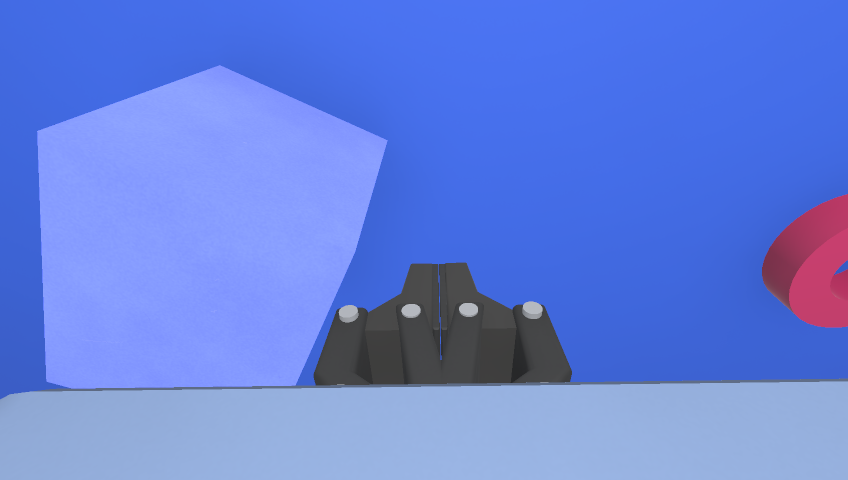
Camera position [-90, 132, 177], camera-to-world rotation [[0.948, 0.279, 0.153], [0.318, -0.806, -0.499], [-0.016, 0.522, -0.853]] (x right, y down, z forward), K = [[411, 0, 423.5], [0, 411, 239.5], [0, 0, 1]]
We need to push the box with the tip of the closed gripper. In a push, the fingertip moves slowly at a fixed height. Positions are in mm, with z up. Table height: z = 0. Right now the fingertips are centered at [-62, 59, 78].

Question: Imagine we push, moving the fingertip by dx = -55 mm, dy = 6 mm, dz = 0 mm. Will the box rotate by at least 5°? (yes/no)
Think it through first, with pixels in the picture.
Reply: The push goes from [439, 289] to [260, 221].
In the picture, it goes mostly left.
The center of mass is at [243, 242]. Projected to the push's height, it's at [202, 298].
The push's line passes above the center of mass.
Pushing left, above the center of mass, turns it counterclockwise.
Answer: yes

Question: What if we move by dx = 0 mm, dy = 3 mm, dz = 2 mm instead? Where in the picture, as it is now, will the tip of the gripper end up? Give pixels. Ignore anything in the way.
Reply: [442, 285]

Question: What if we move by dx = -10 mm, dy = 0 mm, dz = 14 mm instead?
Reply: [406, 312]

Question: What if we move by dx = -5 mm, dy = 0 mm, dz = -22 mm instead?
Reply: [425, 246]

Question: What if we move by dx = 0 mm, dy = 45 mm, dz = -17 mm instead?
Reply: [491, 134]
